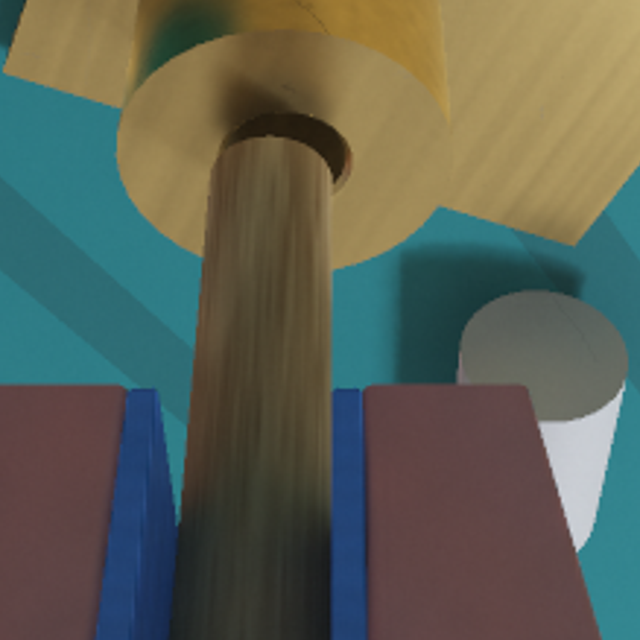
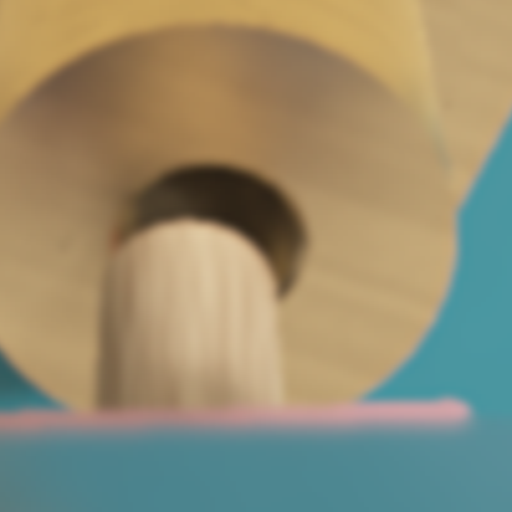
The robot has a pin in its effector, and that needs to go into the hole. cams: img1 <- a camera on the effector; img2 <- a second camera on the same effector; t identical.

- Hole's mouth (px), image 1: (285, 162)
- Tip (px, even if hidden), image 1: (271, 169)
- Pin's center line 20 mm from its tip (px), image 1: (260, 415)
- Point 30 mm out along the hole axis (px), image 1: (271, 554)
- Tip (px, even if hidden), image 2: (186, 284)
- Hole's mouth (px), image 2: (209, 246)
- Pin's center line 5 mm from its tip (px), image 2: (187, 347)
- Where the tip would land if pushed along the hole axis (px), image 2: (185, 262)
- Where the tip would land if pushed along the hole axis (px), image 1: (272, 149)
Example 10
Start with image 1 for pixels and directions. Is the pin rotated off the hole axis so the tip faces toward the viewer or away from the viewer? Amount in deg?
0 deg
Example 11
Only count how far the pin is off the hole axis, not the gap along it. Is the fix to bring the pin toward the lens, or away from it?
Away from the lens, 1.1 mm.
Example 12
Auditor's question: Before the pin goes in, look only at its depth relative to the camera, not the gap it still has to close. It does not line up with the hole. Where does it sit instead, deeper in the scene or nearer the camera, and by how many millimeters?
Nearer the camera, 1.1 mm
